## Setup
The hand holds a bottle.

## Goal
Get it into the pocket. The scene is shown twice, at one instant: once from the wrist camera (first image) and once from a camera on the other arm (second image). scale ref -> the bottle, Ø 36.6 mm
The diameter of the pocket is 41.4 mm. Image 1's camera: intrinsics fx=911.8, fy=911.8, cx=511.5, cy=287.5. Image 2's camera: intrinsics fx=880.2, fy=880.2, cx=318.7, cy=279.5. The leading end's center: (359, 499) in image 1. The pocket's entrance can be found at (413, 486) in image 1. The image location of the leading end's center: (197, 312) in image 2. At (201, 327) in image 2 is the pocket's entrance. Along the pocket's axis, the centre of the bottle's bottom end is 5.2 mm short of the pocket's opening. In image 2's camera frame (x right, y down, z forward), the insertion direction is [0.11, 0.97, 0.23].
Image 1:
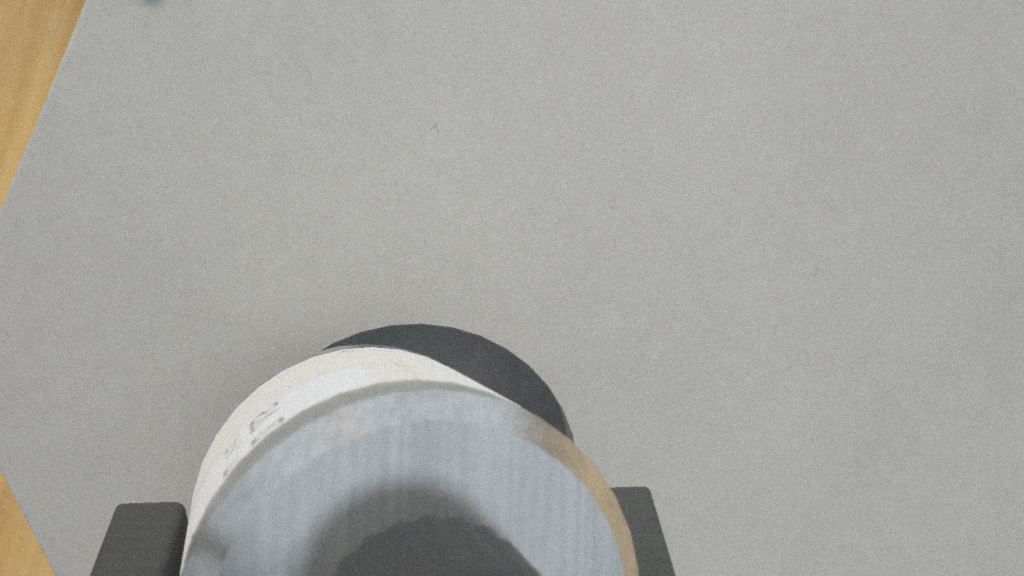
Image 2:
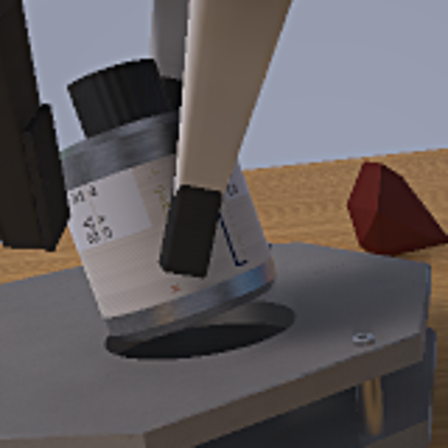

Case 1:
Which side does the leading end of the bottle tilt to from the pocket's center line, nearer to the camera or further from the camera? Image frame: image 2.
nearer
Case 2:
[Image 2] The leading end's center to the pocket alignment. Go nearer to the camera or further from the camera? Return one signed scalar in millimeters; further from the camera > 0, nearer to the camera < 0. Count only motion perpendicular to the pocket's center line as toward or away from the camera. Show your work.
Image 2: leading end at (197, 312), pocket at (201, 327)
Image 1: leading end at (359, 499), pocket at (413, 486)
Let g be the gap along the axis, d the offset away from image 2's camera, and s the offset to the right in image 2
s ≈ -0.3 mm
In image 2 it looks 3.3 mm out along the axis: 0.96 g + 0.27 d = 3.3
In image 1 it looks -6.3 mm across the axis (right is positive): 0.98 d - 0.19 s = -6.3
Solving: g = 5.3 mm, d = -6.5 mm
Answer: 6.5
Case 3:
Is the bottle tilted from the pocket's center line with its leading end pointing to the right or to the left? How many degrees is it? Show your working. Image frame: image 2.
Leading end at (197, 312)
50 mm back along its center line: (113, 79)
If it were straight, that would be at (160, 66)
The difference has a component of 49.8 px to the left
At about 5.13 px/mm, that's 49.8 / 5.13 = 9.7 mm
Its back end leans asin(9.7 / 50) = 11° that way, so its leading end points to the right
Answer: right, 11°
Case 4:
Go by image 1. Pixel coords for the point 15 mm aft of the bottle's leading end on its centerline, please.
(379, 538)
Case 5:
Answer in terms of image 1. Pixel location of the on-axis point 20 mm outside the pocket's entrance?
(420, 570)
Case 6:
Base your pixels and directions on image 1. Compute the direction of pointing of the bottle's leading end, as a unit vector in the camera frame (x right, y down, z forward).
[-0.29, -0.04, 0.96]
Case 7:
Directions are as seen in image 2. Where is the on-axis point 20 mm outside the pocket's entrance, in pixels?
(187, 237)
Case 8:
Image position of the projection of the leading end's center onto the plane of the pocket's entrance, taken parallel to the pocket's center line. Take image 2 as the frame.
(201, 335)
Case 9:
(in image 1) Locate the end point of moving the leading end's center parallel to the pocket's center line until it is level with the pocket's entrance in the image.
(360, 480)
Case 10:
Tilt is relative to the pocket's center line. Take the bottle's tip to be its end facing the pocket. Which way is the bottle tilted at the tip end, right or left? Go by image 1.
Left
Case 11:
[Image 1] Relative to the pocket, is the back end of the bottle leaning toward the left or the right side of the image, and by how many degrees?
Toward the right side, 9 degrees
